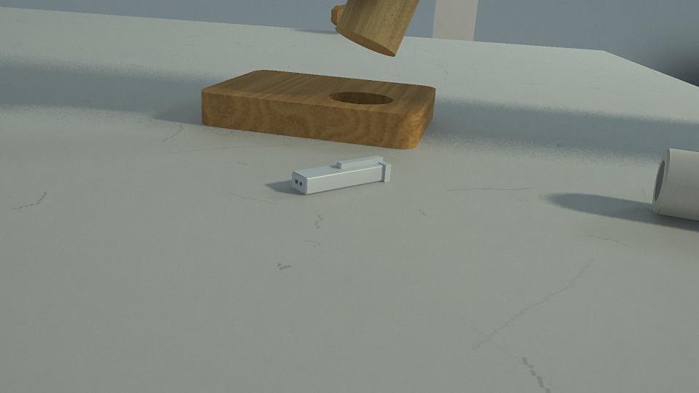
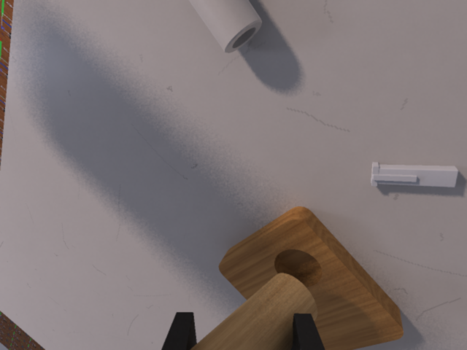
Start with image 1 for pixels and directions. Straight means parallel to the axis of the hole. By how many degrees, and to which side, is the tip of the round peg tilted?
20.0° to the left

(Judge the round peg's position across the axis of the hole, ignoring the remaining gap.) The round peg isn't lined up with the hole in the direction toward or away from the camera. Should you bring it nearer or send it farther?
Farther

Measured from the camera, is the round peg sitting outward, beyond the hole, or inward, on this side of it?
Inward

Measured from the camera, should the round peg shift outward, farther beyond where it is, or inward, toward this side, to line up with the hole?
Outward

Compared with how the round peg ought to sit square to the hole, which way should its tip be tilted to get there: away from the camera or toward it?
Away from the camera

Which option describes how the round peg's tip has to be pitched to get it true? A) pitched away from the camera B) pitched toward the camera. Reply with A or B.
A
